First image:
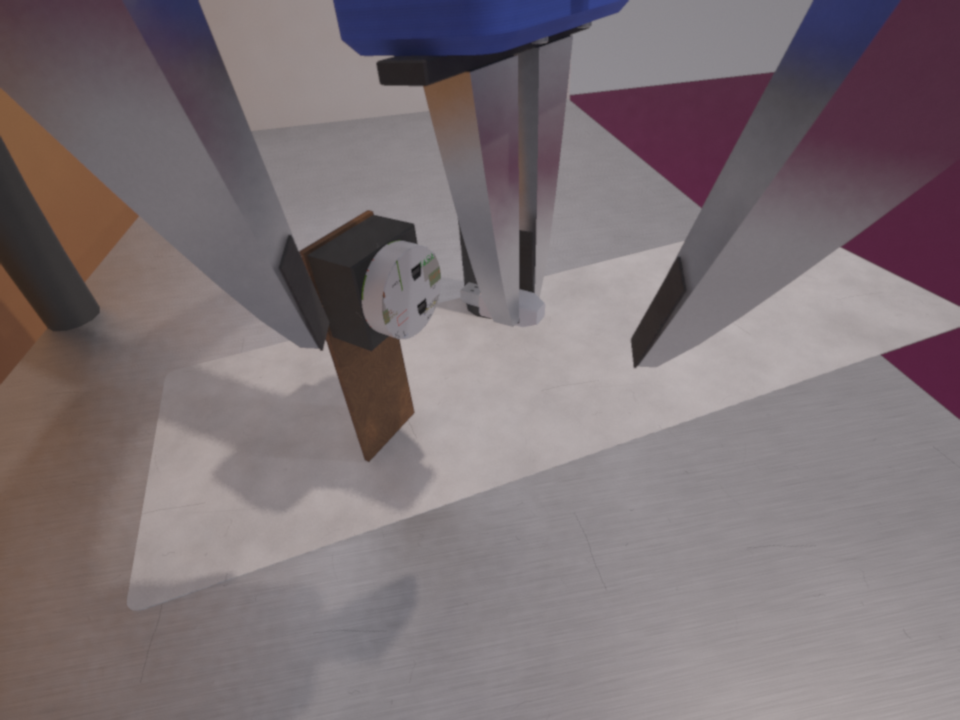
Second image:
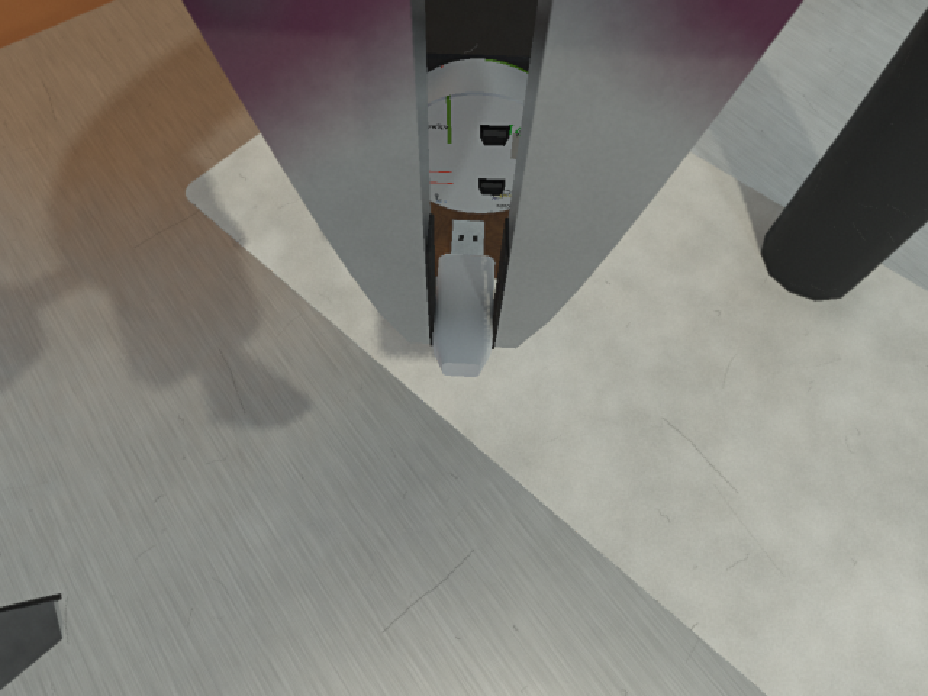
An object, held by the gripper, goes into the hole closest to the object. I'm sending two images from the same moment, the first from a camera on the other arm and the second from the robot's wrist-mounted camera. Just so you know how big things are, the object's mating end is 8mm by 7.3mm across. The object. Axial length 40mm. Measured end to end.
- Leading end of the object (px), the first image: (464, 292)
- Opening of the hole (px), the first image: (416, 272)
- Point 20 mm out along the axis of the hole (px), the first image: (448, 280)
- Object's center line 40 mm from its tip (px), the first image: (540, 313)
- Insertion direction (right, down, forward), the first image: [-0.86, -0.29, 0.43]
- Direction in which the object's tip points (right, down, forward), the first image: [-0.86, -0.29, 0.43]
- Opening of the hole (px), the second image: (494, 135)
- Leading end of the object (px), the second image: (468, 228)
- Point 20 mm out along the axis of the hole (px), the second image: (492, 190)
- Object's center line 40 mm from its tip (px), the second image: (461, 368)
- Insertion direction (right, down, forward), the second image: [0.05, -0.90, 0.43]
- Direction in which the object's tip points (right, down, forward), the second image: [0.05, -0.90, 0.43]
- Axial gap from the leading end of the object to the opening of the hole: 33.2 mm
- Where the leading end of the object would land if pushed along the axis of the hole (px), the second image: (473, 134)
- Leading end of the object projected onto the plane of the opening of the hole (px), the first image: (409, 277)
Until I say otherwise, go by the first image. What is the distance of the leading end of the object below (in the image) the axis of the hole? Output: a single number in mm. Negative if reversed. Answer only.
+3.5
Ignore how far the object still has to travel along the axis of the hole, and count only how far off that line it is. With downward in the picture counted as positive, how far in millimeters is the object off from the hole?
+3.5 mm
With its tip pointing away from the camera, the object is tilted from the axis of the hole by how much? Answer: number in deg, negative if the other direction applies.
0.0
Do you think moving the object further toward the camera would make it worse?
Yes
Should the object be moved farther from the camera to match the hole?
Yes
